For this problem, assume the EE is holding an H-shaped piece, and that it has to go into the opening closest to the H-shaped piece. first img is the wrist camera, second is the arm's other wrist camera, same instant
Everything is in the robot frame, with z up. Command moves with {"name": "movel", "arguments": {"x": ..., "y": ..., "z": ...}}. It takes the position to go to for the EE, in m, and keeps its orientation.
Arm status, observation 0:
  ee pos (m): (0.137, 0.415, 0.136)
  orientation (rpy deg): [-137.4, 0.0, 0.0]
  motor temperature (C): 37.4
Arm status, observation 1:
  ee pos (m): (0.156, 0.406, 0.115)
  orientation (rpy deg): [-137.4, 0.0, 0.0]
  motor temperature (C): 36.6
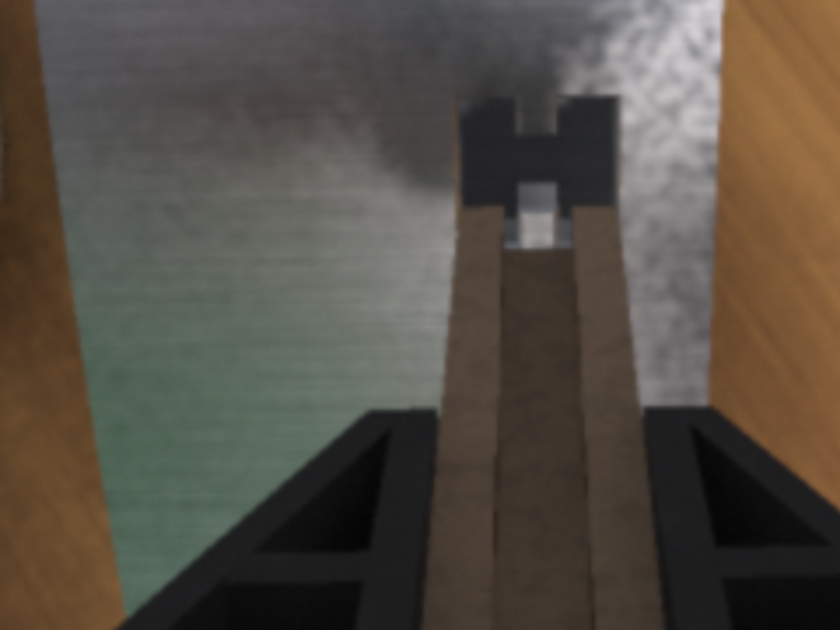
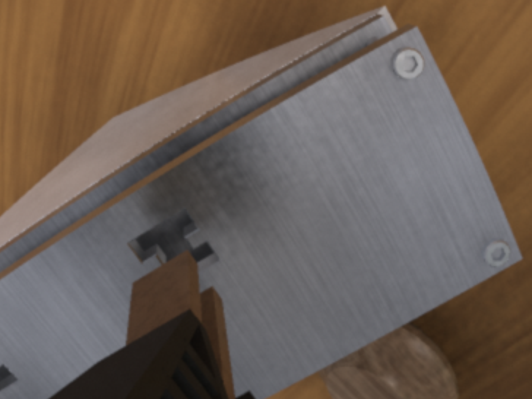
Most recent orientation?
[-137.4, 0.0, 0.0]

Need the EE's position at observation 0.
(0.137, 0.415, 0.136)

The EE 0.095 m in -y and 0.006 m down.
{"name": "movel", "arguments": {"x": 0.156, "y": 0.311, "z": 0.109}}
